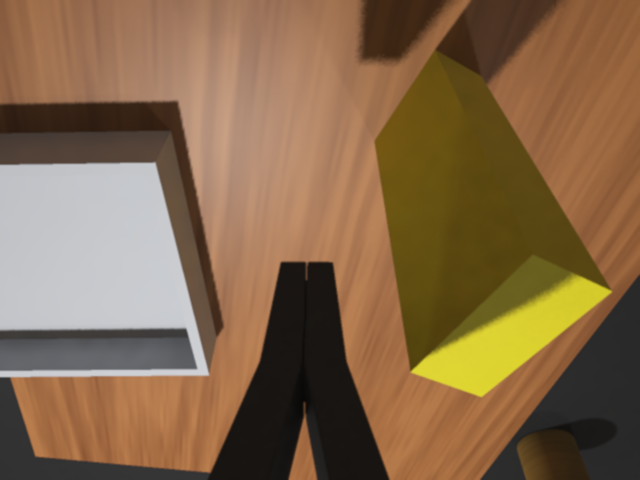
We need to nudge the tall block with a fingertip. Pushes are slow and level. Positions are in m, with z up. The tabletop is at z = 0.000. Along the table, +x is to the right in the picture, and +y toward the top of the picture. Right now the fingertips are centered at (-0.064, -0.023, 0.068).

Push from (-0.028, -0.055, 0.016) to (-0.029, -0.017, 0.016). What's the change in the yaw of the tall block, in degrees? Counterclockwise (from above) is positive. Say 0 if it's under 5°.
0
